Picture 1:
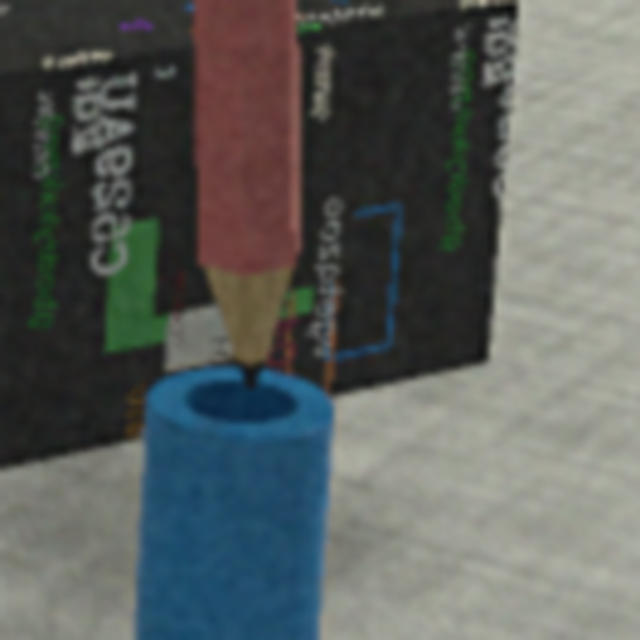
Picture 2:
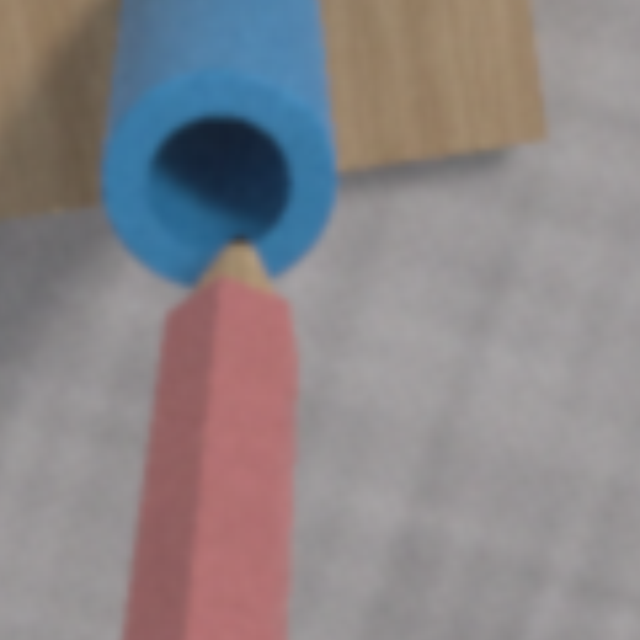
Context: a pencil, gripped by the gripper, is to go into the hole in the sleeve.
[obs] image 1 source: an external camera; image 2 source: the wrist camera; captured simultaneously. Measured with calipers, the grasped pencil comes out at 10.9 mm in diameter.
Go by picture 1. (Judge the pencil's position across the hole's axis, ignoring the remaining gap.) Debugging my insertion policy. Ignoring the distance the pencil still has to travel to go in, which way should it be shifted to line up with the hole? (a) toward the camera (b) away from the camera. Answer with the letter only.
b

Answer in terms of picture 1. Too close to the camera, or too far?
Too close.

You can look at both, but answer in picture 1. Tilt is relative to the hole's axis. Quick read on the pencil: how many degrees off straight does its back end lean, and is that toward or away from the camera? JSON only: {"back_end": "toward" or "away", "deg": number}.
{"back_end": "toward", "deg": 5}

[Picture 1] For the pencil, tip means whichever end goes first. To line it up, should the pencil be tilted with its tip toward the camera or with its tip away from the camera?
Tilt it 5° with its tip toward the camera.

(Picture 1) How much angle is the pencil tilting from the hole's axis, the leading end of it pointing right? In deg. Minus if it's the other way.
4

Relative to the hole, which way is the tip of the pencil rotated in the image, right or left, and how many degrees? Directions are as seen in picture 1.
Right, 4 degrees
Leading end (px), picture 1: (251, 388)
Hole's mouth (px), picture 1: (240, 401)
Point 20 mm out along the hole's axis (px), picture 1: (252, 217)
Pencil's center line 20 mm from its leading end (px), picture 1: (248, 208)
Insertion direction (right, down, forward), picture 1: [-0.06, 0.96, 0.29]
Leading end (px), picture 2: (240, 239)
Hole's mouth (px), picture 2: (219, 183)
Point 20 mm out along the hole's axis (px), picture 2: (218, 283)
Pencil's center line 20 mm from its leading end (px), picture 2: (229, 372)
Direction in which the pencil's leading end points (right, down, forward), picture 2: [0.02, -0.32, 0.95]
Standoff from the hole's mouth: 3 mm
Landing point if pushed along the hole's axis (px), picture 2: (240, 224)
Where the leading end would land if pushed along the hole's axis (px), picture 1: (249, 416)

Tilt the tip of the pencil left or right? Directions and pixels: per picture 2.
Left
